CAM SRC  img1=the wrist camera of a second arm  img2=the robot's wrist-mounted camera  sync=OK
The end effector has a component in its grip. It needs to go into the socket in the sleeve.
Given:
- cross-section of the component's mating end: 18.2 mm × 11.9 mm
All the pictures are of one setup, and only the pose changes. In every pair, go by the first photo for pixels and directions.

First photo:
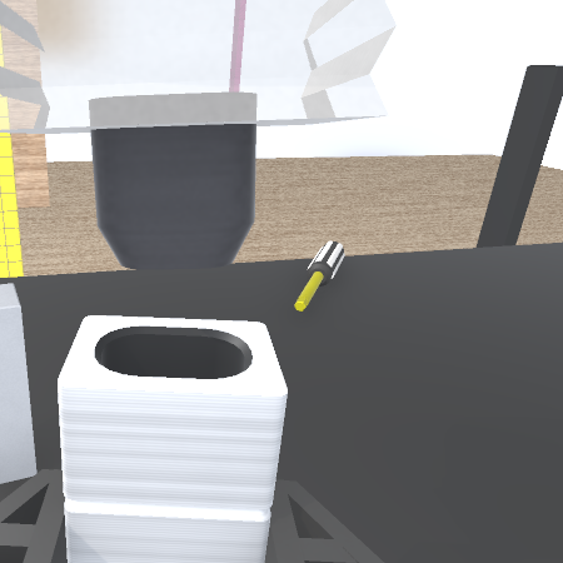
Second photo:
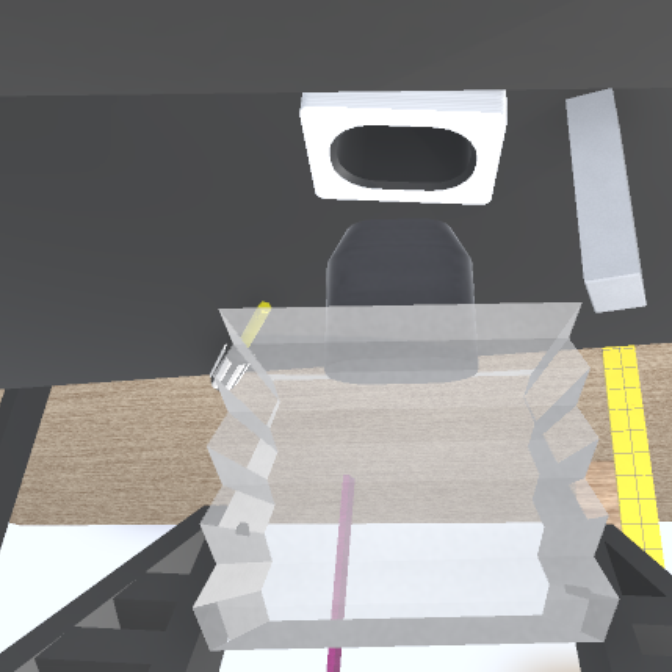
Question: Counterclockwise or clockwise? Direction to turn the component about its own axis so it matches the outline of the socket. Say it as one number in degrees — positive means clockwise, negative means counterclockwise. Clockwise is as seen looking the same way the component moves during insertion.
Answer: 0
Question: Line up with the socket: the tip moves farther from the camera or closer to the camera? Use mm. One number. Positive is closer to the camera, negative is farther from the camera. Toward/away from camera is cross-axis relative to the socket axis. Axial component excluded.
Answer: 0
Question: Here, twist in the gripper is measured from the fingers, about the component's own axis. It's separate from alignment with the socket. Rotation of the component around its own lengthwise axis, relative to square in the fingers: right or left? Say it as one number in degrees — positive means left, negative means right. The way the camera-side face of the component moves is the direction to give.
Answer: 0
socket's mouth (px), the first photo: (173, 350)

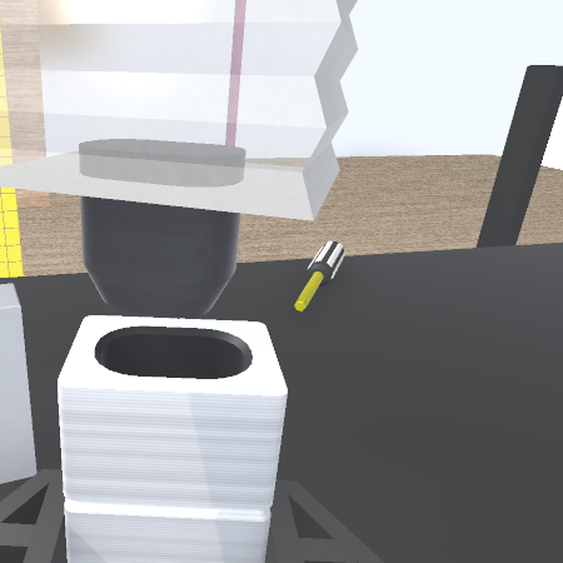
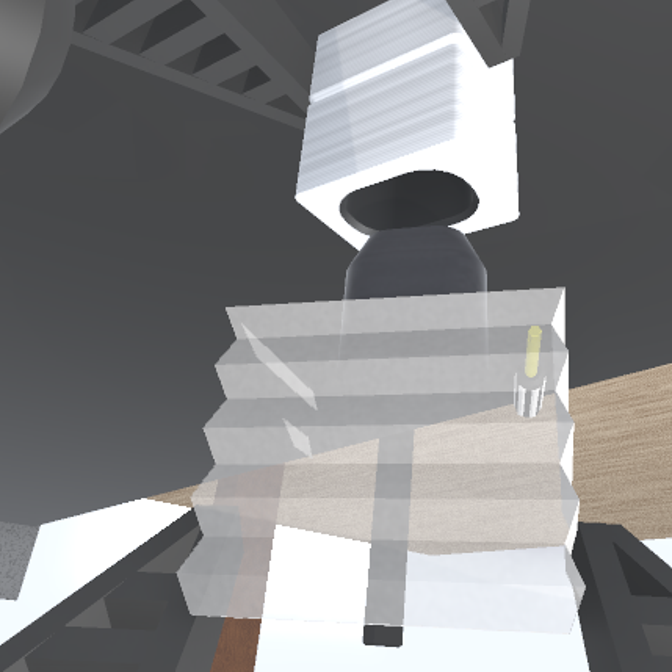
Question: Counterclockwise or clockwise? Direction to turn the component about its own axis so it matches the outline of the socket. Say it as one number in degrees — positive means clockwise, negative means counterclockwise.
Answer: -19
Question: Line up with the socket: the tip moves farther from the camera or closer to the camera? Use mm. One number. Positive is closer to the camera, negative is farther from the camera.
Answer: 0
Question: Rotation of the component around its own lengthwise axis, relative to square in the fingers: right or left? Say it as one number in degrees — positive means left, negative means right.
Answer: -12
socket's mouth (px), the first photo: (173, 350)

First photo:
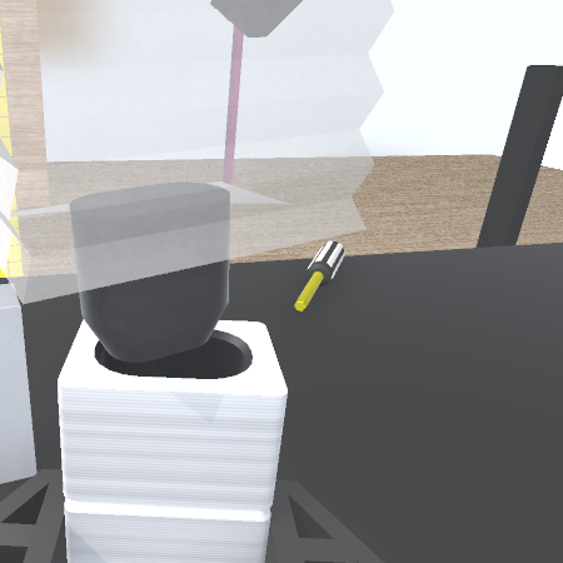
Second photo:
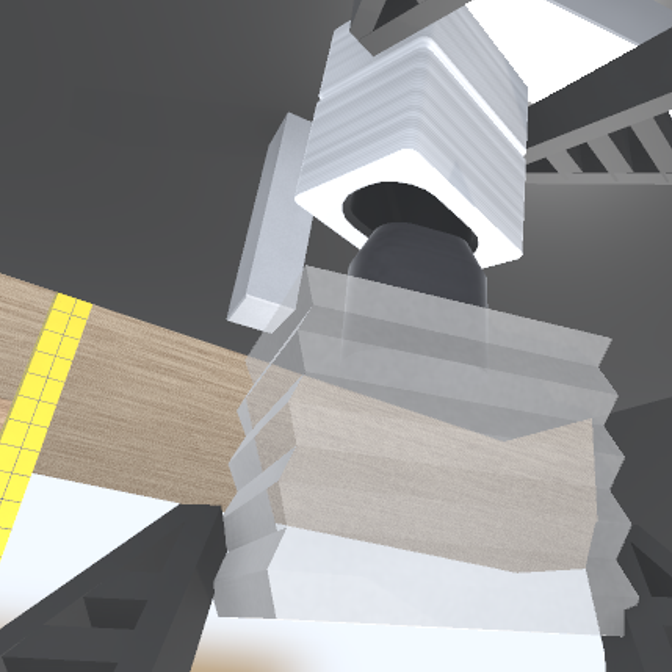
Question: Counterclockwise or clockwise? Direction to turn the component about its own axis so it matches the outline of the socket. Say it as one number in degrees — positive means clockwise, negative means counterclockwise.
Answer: +28
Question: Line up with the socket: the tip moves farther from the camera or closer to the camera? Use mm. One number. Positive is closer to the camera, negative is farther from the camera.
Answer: 0
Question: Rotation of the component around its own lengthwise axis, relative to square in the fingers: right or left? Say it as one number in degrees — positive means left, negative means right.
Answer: +23
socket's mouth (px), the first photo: (173, 350)

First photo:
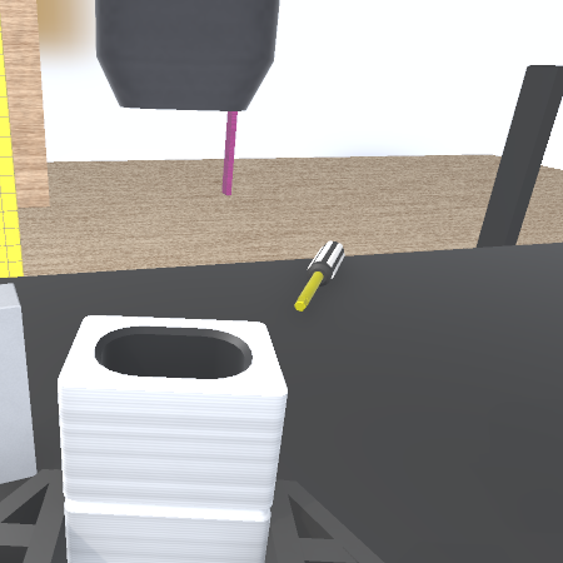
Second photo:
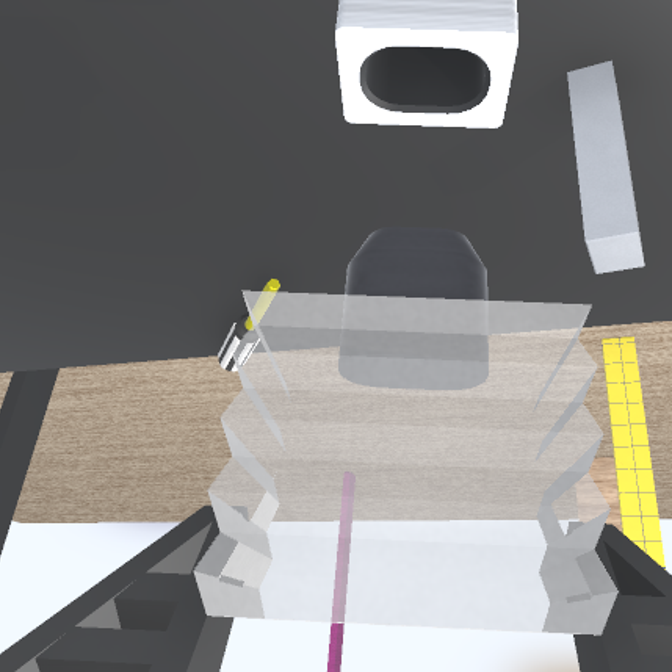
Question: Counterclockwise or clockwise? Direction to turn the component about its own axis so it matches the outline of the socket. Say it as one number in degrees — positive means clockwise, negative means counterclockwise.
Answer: 0
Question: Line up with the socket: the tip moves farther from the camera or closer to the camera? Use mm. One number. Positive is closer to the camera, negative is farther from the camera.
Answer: 0
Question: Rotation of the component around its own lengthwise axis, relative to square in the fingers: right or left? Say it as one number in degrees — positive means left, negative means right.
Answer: 0
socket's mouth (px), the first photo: (173, 350)
